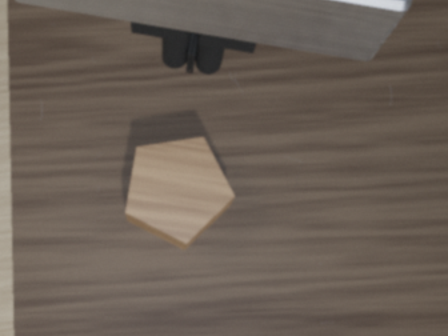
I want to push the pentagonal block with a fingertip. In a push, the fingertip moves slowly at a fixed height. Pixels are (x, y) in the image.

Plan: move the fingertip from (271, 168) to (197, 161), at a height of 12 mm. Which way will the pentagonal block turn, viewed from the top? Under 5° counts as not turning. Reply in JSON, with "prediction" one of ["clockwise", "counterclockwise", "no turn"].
{"prediction": "counterclockwise"}
